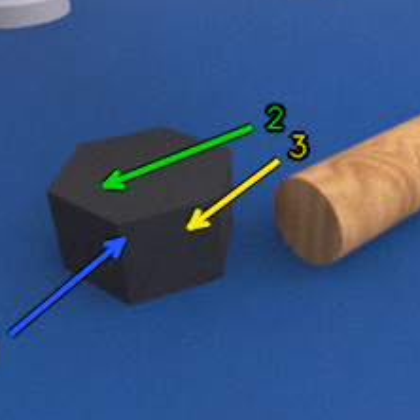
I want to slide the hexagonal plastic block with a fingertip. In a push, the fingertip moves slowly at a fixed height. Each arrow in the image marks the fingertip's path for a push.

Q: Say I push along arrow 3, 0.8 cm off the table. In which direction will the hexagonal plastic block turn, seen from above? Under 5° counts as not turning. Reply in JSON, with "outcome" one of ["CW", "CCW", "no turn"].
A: {"outcome": "CW"}
